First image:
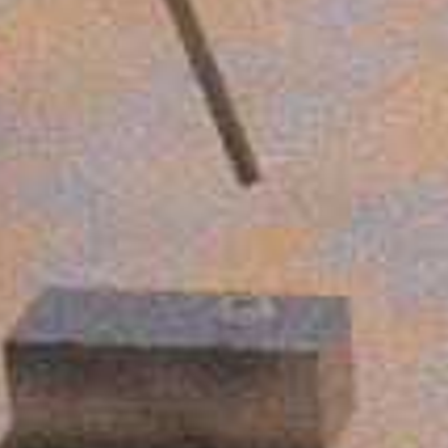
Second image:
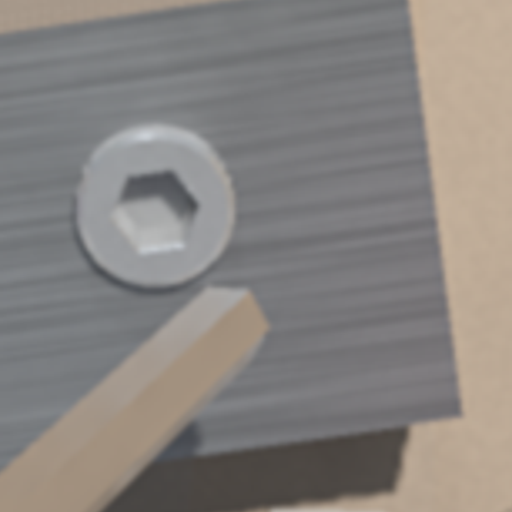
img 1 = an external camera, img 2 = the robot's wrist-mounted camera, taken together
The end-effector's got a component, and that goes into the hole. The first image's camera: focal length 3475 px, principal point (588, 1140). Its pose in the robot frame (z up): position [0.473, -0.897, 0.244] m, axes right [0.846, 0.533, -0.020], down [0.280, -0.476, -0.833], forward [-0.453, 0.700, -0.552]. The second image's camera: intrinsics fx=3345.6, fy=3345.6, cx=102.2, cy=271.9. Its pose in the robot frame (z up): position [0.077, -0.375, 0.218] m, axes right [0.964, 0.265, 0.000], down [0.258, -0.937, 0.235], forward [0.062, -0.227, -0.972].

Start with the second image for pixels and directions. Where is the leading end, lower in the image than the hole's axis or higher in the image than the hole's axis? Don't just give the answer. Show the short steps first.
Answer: Leading end at (230, 323), hole at (155, 210)
Gap along the axis ≈ 22.5 mm
Pushed straight in, it lands at (216, 229)
Its miss has a component of 18.8 px down in the image
Scale that way ≈ 16.21 px/mm
Offset = 18.8 / 16.21 = 1.2 mm
Final answer: lower
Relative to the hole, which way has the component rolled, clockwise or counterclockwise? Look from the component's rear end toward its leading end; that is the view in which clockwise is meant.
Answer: clockwise
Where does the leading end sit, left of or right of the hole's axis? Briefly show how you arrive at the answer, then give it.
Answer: Leading end at (230, 323), hole at (155, 210)
Gap along the axis ≈ 22.5 mm
Pushed straight in, it lands at (216, 229)
Its miss has a component of 60.8 px right
Scale that way ≈ 16.61 px/mm
Offset = 60.8 / 16.61 = 3.7 mm
Final answer: right
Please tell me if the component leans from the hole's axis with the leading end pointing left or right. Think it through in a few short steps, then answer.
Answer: Leading end at (230, 323)
20 mm back along its center line: (109, 437)
If it were straight, that would be at (245, 427)
The difference has a component of 135.9 px left
At about 20.8 px/mm, that's 135.9 / 20.8 = 6.5 mm
Its rear end leans asin(6.5 / 20) = 19° that way, so its leading end points right
Final answer: right
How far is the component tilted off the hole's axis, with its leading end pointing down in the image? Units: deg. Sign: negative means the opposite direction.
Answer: -2
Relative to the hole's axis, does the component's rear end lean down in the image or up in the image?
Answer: down
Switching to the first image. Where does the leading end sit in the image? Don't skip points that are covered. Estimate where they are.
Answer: (252, 183)
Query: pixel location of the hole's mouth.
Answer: (244, 303)
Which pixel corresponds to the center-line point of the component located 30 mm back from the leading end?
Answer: (184, 19)
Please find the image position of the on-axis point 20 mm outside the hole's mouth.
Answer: (236, 194)
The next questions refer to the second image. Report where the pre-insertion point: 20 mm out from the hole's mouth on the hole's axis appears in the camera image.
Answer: (161, 290)
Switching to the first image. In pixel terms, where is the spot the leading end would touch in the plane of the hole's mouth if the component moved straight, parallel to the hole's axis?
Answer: (261, 307)
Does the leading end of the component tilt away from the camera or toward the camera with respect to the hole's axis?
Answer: toward
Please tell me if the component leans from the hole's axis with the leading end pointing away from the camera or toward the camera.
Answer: toward
